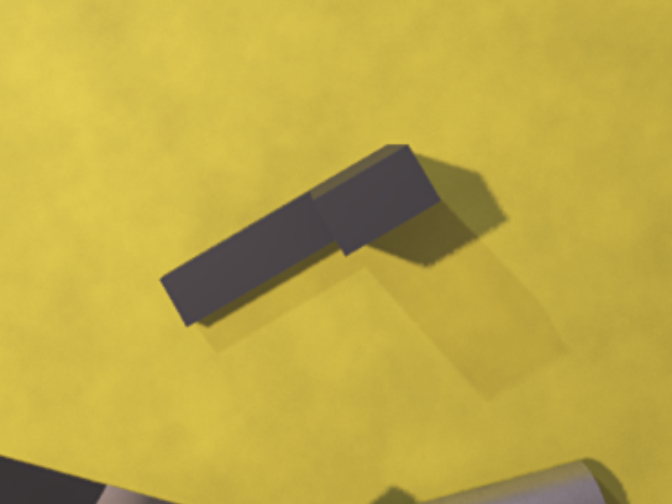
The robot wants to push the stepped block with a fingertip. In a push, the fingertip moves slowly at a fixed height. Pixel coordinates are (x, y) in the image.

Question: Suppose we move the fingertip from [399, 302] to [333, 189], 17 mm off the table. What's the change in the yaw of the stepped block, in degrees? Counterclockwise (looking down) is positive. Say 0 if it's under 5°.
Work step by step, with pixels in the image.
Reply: In the image, it goes mostly up.
The center of mass is at [334, 212].
The push's line passes right of the center of mass.
Pushing up, right of the center of mass, turns it counterclockwise.
Answer: 10
